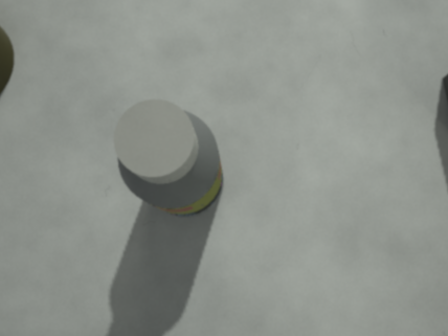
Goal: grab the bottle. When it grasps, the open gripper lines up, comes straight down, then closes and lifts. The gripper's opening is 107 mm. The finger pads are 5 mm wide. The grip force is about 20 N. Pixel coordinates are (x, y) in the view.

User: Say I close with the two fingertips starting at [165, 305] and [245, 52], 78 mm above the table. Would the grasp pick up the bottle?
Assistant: No.
